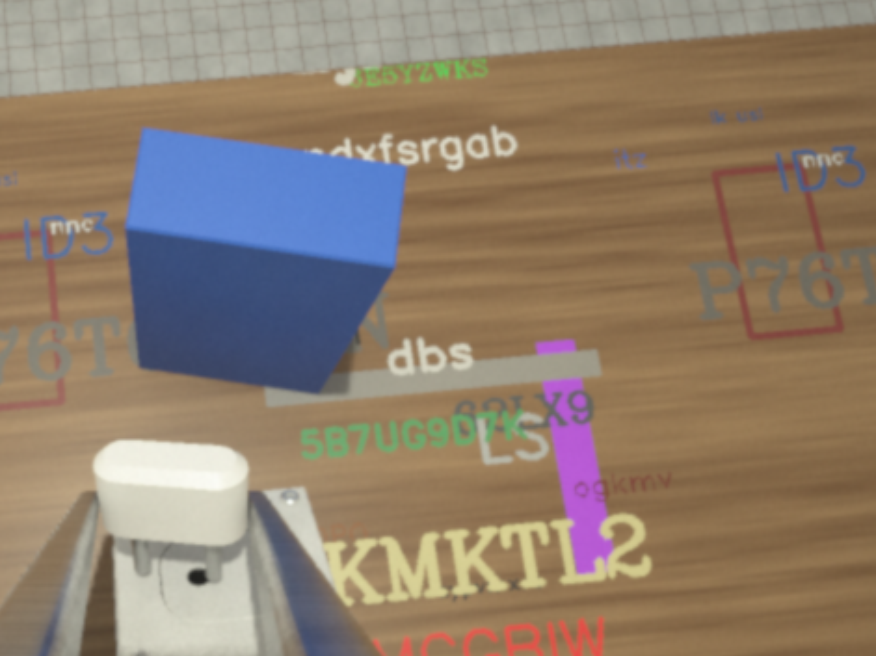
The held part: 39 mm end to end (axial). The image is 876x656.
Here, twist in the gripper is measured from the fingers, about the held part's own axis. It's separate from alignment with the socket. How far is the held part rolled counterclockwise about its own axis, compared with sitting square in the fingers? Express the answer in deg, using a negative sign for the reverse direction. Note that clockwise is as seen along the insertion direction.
-10
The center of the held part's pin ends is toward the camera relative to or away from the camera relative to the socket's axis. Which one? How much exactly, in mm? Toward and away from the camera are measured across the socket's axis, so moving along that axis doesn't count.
2.3 mm toward
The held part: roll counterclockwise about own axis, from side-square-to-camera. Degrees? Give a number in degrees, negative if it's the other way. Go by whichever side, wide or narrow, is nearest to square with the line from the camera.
-13
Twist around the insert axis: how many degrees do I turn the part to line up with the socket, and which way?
15°, counterclockwise
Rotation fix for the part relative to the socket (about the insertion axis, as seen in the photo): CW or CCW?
CCW
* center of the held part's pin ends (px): [178, 572]
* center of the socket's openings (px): [234, 573]
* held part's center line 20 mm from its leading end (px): [173, 517]
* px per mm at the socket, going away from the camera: 2.8
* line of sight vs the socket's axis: 42°
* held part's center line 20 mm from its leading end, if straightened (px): [173, 517]
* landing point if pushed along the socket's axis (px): [178, 581]
